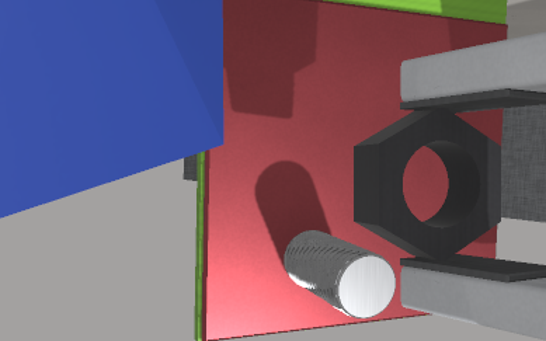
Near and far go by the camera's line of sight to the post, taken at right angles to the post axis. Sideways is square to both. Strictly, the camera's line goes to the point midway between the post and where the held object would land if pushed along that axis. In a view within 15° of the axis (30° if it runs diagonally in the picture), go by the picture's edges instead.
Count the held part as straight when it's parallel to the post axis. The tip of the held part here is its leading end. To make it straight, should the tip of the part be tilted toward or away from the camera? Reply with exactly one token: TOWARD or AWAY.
TOWARD
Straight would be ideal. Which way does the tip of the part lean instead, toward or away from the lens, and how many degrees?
Away from the lens, 6.6°
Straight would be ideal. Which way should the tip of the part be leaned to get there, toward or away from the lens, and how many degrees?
Toward the lens, 6.6°
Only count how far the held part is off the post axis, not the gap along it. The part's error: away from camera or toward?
Toward the camera.
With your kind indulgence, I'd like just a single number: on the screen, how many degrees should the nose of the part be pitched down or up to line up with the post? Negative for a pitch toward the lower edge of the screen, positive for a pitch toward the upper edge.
+3.3°
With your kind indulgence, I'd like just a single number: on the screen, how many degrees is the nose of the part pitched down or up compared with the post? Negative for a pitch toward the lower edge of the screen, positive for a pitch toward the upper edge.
-3.3°
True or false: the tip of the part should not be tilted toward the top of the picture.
False
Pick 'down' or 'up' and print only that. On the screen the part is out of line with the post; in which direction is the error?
up
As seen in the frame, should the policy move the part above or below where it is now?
Below
